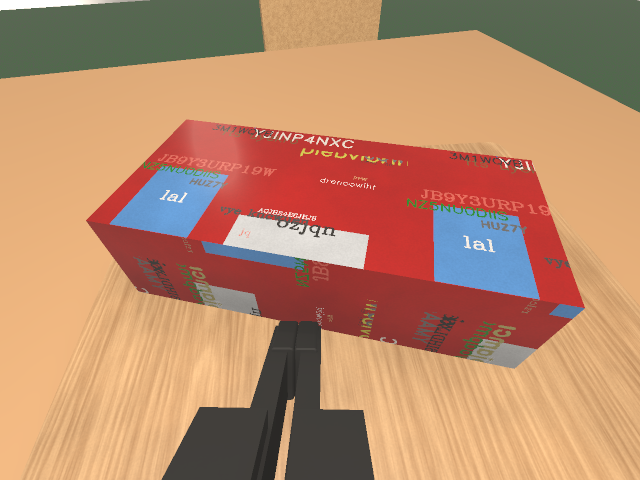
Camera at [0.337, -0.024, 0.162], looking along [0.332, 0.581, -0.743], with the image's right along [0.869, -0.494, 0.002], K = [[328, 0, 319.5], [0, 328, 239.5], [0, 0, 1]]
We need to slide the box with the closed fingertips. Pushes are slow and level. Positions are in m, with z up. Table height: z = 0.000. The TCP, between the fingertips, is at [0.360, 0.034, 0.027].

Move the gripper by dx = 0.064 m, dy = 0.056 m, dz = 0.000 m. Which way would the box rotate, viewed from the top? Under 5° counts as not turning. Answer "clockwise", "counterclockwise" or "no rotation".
counterclockwise

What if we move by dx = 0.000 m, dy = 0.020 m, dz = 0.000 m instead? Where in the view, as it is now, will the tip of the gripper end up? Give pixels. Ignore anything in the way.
[279, 308]

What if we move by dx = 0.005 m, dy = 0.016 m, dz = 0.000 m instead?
[292, 310]

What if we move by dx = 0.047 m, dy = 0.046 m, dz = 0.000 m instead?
[335, 236]

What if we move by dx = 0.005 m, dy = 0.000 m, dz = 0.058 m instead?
[305, 253]

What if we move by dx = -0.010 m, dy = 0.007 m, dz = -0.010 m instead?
[273, 351]
